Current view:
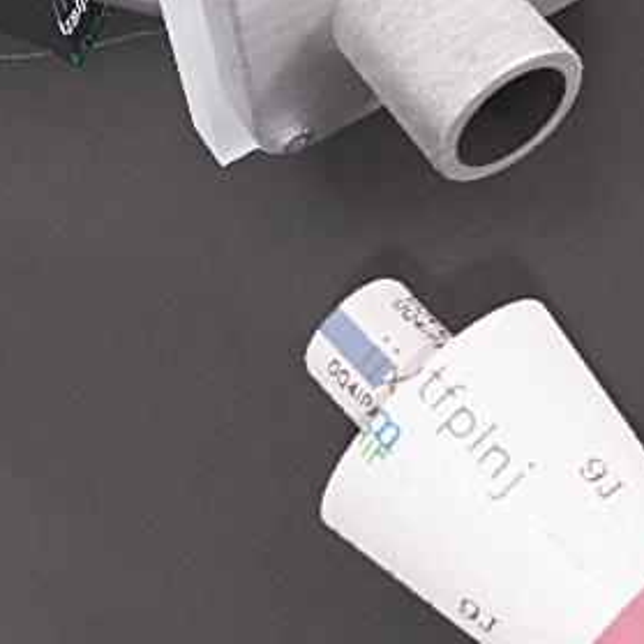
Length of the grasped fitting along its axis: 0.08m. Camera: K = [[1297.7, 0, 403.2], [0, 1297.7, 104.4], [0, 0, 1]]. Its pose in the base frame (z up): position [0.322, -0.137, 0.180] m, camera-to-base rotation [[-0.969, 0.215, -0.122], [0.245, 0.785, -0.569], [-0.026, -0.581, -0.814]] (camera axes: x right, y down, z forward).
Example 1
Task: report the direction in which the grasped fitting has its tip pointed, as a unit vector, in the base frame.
[0.46, -0.89, 0.01]
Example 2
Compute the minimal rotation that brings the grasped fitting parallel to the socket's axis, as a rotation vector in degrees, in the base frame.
[0, 0, -8]
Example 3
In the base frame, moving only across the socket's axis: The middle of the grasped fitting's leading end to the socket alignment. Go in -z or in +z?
+z
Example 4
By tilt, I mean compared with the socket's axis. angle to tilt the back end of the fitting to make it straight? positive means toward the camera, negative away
+3°
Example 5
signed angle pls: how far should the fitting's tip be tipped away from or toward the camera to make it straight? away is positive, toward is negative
+3°
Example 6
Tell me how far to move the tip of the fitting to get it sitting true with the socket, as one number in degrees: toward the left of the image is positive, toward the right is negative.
-8°
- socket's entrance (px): (511, 118)
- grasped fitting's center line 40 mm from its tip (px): (575, 558)
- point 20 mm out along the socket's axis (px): (604, 224)
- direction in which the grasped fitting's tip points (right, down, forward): [-0.66, -0.60, 0.44]
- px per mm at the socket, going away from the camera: 3.4
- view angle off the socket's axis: 64°
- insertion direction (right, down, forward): [-0.55, -0.67, 0.50]
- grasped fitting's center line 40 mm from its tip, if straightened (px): (537, 589)
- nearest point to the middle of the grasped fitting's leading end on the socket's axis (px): (555, 168)
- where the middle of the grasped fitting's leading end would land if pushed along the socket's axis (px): (313, 269)
